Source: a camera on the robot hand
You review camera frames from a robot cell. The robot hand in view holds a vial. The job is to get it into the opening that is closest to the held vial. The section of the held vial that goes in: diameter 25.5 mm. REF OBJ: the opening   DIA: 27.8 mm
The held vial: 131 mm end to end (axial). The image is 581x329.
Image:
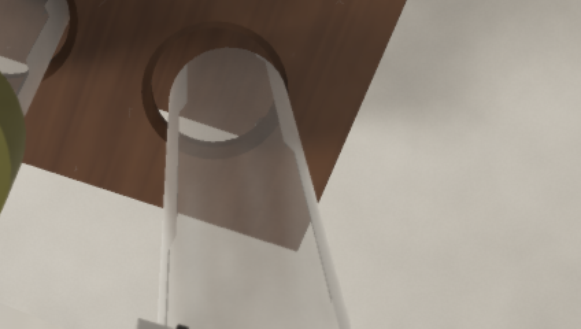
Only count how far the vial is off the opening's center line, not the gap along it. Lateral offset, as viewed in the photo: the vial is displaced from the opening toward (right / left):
Right
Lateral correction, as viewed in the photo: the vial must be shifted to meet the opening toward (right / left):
Left
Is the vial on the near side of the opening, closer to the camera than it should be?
No
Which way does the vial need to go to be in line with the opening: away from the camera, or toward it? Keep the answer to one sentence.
It needs to go toward the camera.
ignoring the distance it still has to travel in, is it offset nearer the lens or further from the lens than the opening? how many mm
further from the lens, 1.9 mm
